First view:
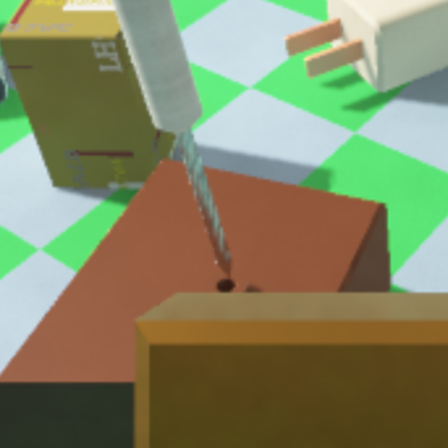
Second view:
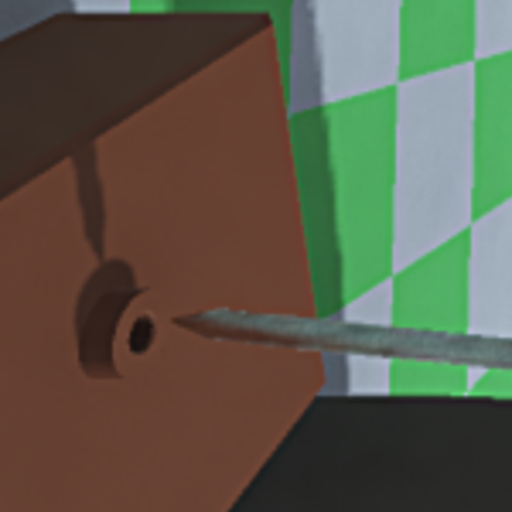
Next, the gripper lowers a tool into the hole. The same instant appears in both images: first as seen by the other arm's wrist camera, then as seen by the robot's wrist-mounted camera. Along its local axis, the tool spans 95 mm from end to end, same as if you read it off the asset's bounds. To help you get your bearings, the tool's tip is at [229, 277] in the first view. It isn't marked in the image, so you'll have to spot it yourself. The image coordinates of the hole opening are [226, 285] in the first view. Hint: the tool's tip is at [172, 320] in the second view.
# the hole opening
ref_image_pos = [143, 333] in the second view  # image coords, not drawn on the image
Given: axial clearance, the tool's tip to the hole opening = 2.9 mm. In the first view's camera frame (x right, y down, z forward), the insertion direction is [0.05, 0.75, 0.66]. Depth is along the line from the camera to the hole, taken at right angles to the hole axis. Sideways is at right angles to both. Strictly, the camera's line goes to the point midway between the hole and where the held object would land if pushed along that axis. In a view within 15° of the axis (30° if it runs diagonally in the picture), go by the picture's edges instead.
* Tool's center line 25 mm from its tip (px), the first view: [196, 172]
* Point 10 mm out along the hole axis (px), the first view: [217, 248]
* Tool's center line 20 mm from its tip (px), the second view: [374, 340]
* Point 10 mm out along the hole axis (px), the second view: [244, 333]
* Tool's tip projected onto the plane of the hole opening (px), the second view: [142, 320]
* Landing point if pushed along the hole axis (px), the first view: [232, 287]

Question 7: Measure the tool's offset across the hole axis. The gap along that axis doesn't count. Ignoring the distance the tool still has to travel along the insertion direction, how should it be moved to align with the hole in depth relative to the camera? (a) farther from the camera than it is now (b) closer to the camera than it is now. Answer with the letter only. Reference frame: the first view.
a

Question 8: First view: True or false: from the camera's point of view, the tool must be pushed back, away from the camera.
True

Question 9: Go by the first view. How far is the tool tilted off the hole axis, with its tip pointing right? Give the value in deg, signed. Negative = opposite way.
4

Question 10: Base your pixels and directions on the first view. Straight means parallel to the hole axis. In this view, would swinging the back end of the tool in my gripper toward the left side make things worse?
Yes

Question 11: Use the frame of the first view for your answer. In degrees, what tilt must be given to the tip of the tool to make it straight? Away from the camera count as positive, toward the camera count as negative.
+4°

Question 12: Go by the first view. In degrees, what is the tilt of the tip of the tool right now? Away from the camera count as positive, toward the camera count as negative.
-4°

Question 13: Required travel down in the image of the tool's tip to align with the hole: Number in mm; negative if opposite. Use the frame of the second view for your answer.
1
